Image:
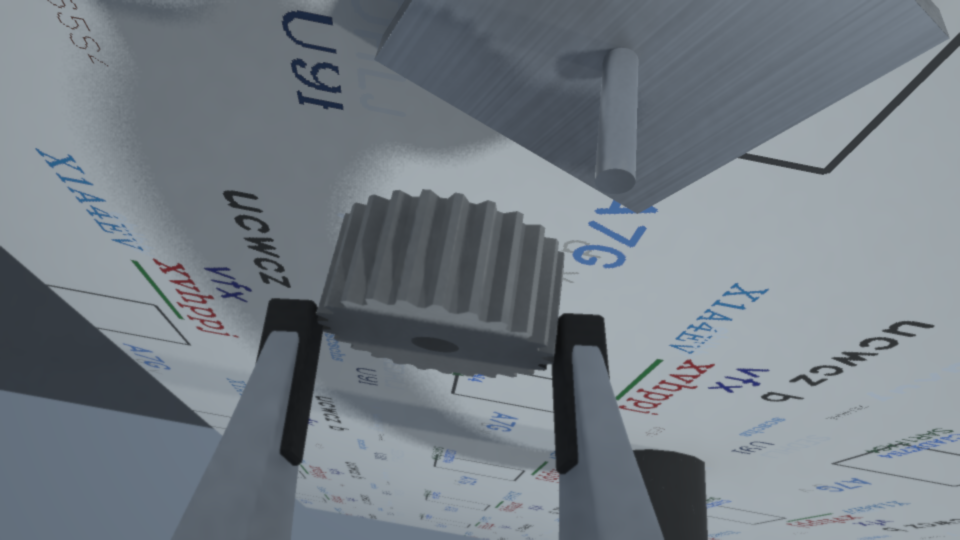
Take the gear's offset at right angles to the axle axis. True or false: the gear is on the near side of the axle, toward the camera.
False
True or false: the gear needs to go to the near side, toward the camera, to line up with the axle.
True
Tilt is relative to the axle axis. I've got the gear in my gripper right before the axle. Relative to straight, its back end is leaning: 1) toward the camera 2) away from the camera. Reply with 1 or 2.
2
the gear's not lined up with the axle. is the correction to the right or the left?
to the right
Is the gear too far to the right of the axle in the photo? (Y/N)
N
